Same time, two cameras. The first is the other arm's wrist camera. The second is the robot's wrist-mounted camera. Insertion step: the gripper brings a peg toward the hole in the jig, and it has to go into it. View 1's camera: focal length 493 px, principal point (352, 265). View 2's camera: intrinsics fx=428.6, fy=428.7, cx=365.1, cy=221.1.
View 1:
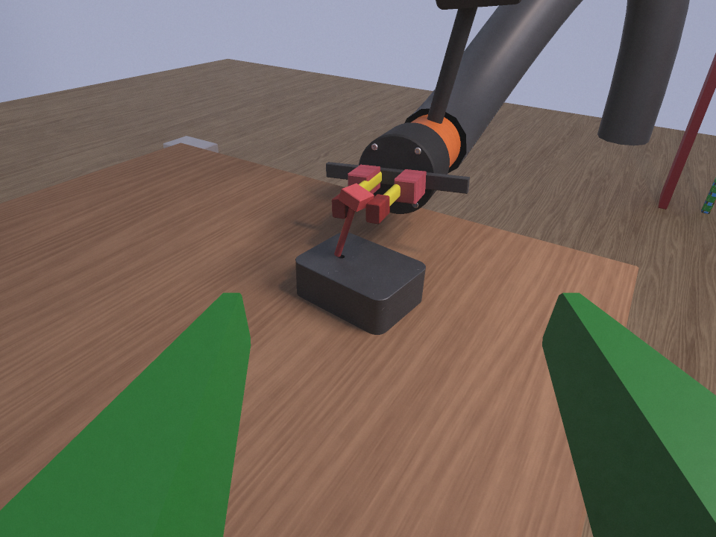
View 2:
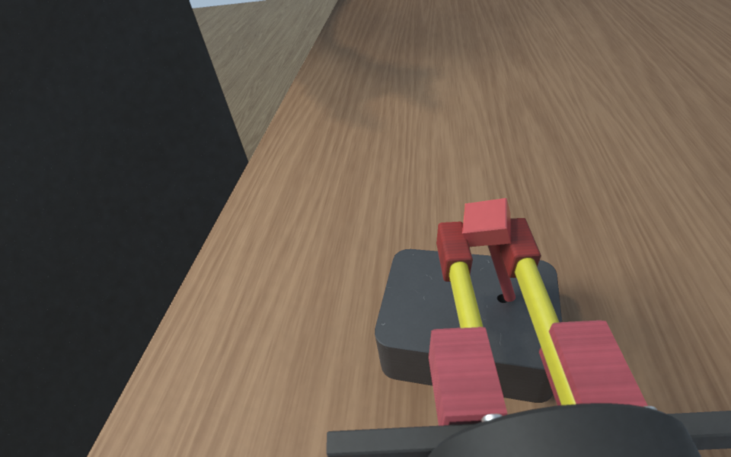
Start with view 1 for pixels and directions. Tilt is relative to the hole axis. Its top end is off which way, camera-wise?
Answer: Toward the camera.

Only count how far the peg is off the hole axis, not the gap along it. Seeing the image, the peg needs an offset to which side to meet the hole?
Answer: The right

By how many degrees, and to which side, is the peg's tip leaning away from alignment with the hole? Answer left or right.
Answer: 14 degrees, left

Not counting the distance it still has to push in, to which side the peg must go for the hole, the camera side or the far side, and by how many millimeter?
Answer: To the camera side, 1.4 mm.

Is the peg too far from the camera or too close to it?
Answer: Too far from the camera, by 1.4 mm.

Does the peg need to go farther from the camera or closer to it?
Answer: Closer to the camera, by 1.4 mm.
